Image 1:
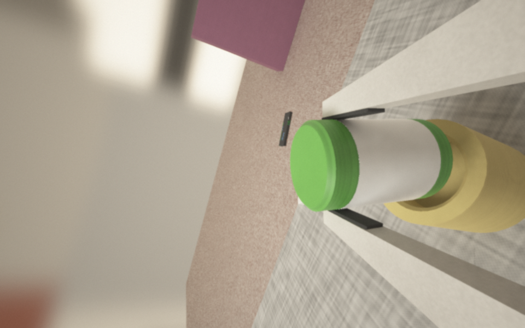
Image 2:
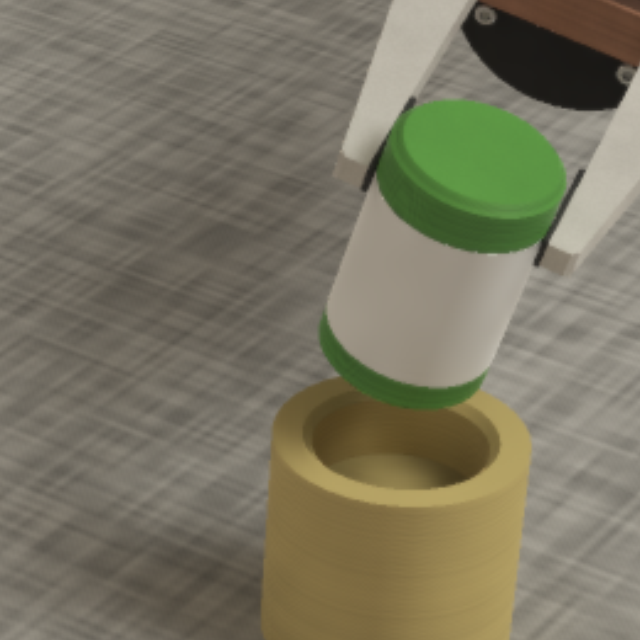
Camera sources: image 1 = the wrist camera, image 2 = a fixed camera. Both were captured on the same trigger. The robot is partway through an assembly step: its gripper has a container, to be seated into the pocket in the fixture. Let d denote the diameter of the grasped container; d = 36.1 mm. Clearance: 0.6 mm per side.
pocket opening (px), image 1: (419, 170)
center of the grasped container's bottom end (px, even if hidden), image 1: (415, 158)
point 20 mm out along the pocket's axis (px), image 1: (392, 163)
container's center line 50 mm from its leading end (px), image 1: (317, 165)
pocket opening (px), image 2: (401, 436)
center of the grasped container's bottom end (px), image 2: (399, 356)
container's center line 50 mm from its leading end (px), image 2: (473, 171)
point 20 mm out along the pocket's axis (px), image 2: (408, 354)
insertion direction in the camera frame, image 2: [0.01, 0.83, 0.56]
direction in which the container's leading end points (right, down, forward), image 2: [-0.19, 0.68, 0.71]
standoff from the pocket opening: 15.0 mm
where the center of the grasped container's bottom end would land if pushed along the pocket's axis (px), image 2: (393, 417)
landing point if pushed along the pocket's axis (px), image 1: (435, 165)

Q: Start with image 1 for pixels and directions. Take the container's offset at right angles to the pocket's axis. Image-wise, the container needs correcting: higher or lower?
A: Lower

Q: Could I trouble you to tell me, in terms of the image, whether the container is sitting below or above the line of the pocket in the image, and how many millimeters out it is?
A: Above, 4.8 mm

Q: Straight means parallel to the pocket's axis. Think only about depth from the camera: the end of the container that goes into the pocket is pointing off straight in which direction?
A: Toward the camera

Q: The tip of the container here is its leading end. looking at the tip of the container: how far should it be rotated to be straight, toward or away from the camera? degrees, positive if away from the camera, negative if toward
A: +3°

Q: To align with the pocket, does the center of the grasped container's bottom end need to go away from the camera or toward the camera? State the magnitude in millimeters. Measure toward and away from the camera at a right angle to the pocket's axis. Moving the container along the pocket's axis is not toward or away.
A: away, 6.0 mm
